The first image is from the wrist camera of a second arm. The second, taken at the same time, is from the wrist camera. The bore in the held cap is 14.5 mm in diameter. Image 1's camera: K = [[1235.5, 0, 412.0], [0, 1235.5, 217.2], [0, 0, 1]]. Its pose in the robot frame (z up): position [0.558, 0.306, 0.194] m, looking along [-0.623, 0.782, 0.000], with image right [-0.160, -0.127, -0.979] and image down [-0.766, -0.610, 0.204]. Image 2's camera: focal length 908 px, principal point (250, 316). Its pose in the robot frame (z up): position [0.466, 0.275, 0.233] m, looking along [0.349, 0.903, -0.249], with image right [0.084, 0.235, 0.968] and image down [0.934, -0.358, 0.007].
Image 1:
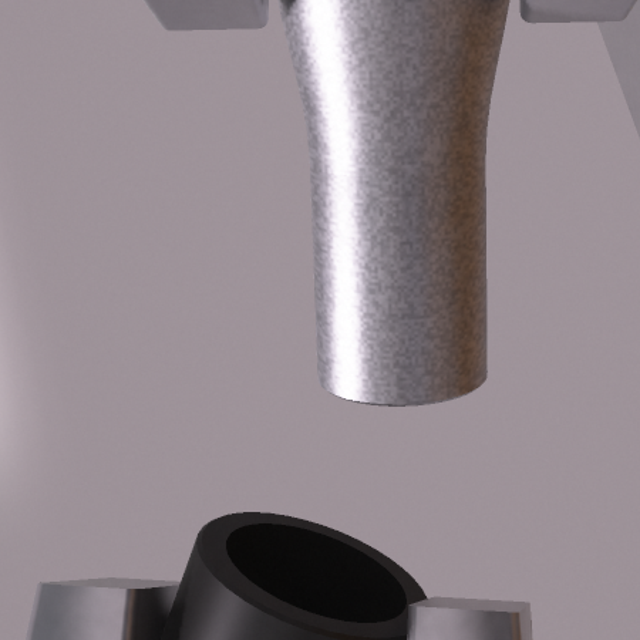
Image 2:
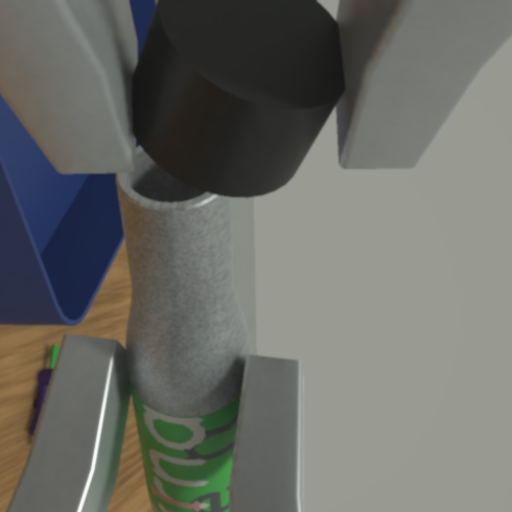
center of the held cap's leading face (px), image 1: (317, 570)
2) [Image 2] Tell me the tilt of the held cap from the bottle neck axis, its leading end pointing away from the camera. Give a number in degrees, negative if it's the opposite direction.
9
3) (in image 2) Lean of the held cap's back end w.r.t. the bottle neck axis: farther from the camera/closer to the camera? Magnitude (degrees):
9° closer
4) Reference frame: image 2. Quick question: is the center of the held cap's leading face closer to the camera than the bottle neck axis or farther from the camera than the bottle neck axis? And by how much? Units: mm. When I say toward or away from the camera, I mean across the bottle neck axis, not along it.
8.7 mm closer
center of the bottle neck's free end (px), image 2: (173, 171)
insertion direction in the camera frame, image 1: [-0.02, -0.98, -0.20]
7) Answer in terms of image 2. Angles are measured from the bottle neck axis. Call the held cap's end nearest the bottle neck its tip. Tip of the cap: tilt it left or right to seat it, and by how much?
Right by 20°
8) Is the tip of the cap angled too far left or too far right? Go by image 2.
Too far left
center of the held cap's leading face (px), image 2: (215, 126)
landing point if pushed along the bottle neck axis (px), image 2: (219, 218)
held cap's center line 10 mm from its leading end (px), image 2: (249, 52)
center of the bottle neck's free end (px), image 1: (402, 377)
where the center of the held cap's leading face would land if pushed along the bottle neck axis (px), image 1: (311, 412)
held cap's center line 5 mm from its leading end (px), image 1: (295, 629)
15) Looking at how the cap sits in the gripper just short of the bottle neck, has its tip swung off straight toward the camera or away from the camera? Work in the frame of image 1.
Its tip has swung 4° away from the camera.
